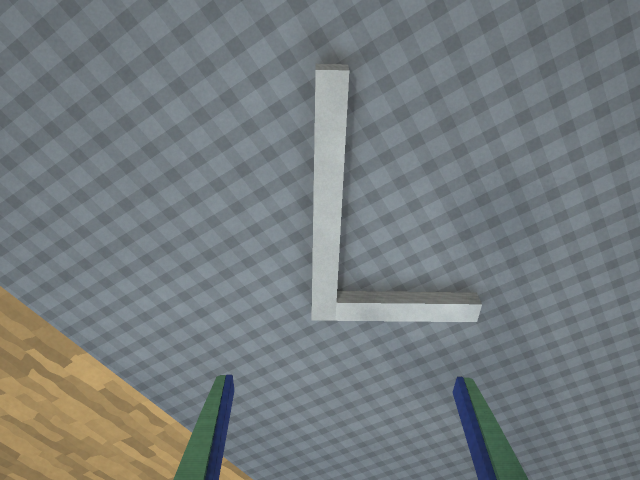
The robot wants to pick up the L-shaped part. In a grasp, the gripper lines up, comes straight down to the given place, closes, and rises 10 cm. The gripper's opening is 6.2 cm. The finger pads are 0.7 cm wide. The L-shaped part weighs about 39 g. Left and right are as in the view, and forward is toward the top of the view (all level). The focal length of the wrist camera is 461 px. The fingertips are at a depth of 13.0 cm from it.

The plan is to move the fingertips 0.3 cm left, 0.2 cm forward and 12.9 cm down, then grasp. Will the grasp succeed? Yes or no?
No

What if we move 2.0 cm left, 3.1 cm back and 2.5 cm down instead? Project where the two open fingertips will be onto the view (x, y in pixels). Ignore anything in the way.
(196, 382) and (367, 383)

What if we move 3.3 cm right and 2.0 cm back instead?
(349, 425) and (550, 426)

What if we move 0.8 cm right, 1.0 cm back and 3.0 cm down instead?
(273, 329) and (451, 331)
